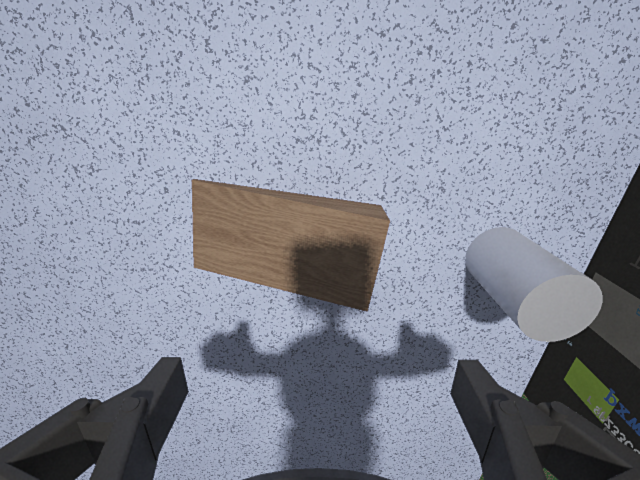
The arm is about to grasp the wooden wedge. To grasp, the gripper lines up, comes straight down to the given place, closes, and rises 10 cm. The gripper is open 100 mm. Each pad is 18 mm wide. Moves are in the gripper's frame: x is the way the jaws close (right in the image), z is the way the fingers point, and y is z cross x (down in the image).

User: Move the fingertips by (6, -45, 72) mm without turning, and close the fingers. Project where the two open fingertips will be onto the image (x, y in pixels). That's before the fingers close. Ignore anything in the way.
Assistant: (236, 202) and (427, 203)

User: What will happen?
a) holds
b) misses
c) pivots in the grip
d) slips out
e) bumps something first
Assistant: d
